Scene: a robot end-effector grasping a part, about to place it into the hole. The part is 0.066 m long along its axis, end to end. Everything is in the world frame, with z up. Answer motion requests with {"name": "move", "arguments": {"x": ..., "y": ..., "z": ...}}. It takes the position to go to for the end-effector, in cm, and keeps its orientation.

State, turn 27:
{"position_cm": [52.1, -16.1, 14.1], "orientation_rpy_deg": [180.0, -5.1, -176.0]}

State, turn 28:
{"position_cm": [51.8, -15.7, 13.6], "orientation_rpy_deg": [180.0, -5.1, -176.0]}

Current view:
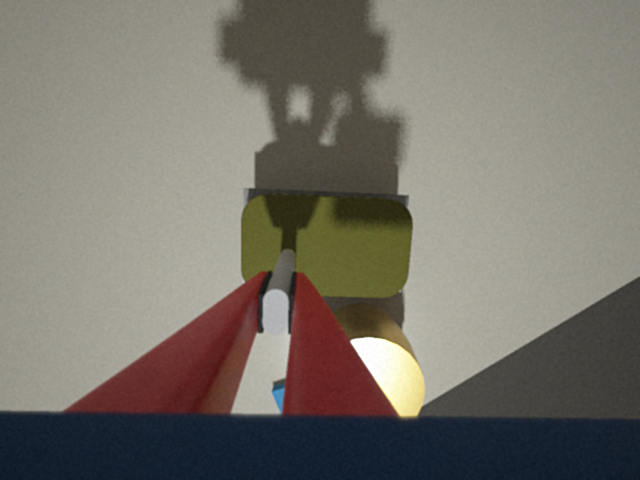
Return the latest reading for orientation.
[180.0, -5.1, -176.0]
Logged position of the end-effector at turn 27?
[52.1, -16.1, 14.1]
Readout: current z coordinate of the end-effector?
13.6 cm
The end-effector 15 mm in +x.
{"name": "move", "arguments": {"x": 53.3, "y": -15.7, "z": 13.6}}
